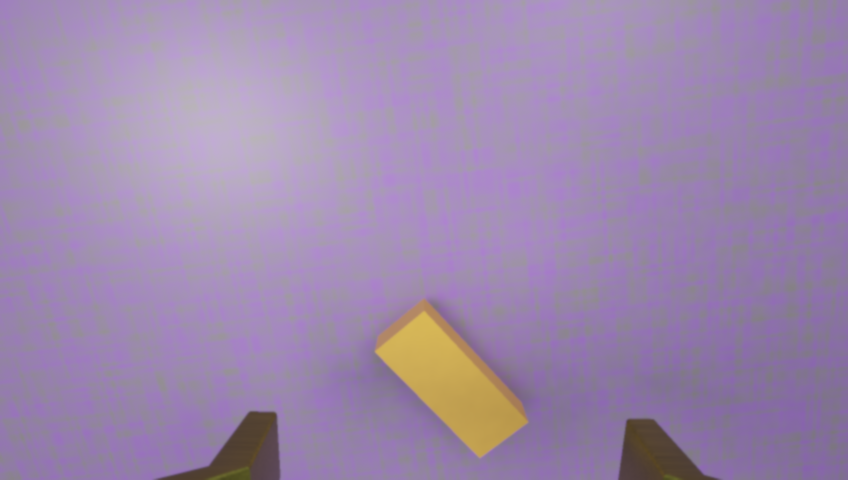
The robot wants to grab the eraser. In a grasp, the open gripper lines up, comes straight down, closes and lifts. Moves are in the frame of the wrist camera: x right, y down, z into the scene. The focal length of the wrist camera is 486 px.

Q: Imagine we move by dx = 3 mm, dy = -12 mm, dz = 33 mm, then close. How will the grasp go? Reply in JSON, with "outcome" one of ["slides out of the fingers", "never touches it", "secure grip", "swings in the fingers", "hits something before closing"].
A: {"outcome": "secure grip"}

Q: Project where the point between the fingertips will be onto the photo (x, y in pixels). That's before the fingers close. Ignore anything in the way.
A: (453, 374)

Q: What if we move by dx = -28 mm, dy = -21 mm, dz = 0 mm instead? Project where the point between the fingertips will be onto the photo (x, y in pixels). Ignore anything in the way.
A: (353, 375)
